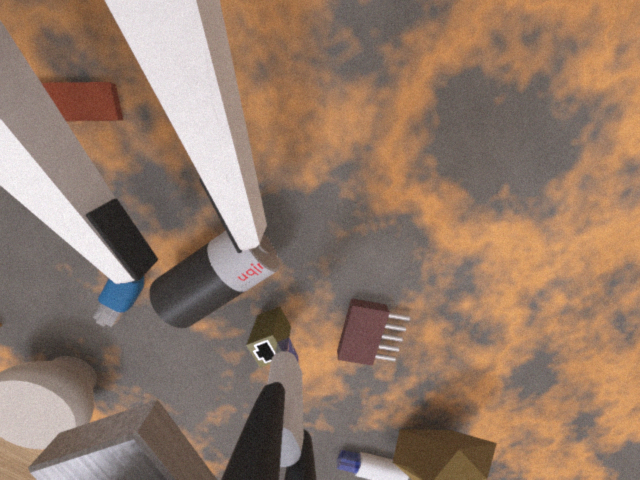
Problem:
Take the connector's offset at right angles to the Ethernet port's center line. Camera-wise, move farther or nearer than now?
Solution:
Farther

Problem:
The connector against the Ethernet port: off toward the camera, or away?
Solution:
toward the camera

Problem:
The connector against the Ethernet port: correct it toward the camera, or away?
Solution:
away

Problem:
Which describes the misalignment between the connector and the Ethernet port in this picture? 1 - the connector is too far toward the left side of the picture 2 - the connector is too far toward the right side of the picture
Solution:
2

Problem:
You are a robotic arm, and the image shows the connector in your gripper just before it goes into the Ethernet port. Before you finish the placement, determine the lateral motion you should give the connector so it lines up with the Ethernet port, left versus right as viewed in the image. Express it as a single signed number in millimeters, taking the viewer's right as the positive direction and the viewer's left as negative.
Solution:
-10.8 mm

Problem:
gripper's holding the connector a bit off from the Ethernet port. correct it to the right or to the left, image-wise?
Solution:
to the left

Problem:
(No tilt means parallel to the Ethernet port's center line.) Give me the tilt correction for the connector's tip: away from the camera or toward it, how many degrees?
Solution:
Toward the camera, 8°

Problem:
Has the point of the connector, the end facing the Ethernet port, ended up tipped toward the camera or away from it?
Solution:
Away from it

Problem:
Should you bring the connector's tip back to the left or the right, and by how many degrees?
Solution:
The right, 3°
